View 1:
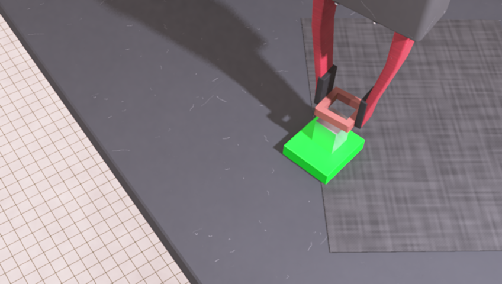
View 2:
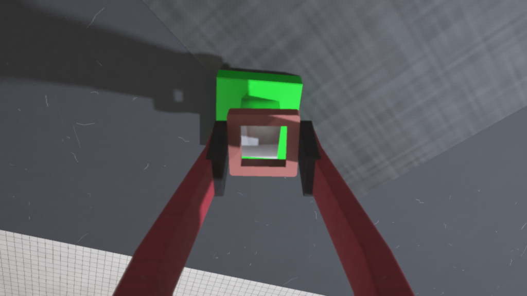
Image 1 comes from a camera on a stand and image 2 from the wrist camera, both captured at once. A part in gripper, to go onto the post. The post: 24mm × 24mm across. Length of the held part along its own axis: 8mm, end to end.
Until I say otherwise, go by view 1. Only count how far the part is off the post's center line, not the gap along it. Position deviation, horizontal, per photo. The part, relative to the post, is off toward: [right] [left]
Right
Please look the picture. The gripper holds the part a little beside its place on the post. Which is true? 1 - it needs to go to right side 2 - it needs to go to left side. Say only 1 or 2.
2
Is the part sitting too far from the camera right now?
Yes
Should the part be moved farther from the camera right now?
No
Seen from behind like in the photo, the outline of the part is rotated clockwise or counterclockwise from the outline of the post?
counterclockwise
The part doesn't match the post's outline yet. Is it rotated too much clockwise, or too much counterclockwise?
It's rotated too much counterclockwise.
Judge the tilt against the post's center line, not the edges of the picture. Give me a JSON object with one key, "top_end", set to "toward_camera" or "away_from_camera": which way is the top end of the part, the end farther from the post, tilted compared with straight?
{"top_end": "away_from_camera"}
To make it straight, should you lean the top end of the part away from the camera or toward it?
toward
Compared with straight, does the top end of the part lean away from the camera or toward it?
away
